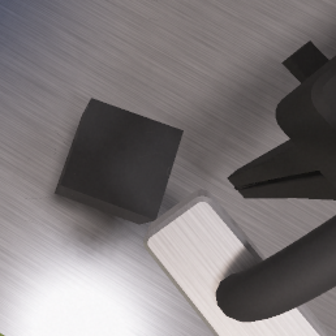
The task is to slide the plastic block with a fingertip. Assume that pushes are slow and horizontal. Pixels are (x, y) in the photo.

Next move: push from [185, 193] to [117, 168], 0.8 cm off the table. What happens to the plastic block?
It slides along with almost no turn.

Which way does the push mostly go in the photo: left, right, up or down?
left
